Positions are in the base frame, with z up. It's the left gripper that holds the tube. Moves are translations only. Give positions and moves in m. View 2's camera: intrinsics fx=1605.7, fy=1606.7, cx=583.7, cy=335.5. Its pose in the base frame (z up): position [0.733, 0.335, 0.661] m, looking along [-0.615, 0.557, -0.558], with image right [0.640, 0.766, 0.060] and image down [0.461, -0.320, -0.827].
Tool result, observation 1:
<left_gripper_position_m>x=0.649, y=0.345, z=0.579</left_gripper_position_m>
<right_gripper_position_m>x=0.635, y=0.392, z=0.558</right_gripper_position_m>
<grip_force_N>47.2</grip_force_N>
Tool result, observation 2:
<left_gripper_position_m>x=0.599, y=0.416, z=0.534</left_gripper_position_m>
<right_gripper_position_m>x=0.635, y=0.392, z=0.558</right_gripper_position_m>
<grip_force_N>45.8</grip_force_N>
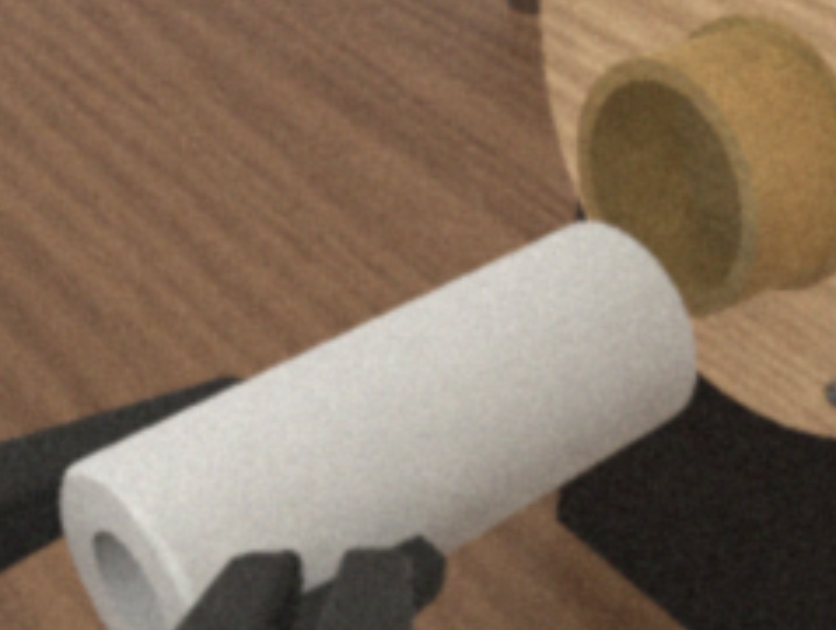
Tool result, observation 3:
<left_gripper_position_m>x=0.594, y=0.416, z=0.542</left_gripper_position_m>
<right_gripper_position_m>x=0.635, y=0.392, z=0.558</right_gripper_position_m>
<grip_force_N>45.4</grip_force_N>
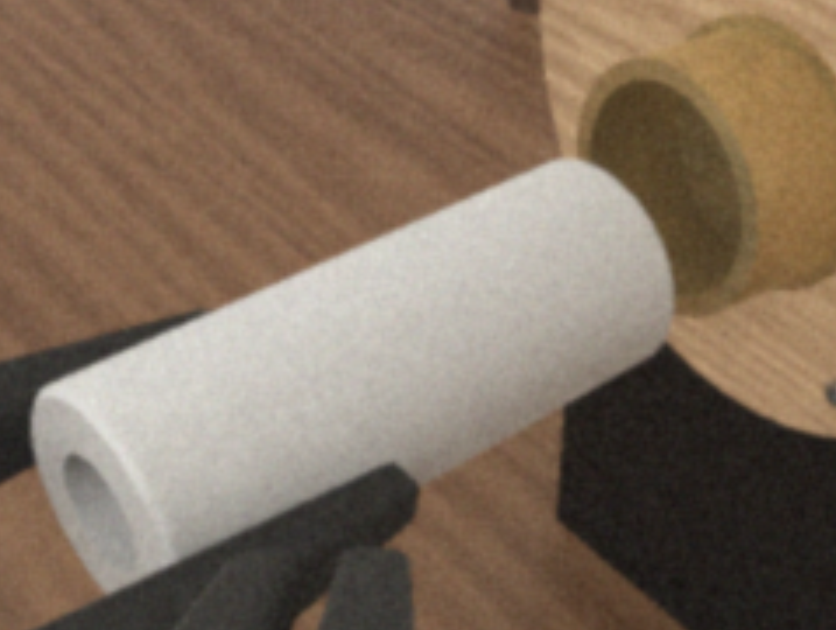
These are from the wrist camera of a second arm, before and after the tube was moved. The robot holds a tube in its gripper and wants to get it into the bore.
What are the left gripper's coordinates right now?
x=0.594, y=0.416, z=0.542
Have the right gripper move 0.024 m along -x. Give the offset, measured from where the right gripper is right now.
x=-0.024, y=0.000, z=0.000
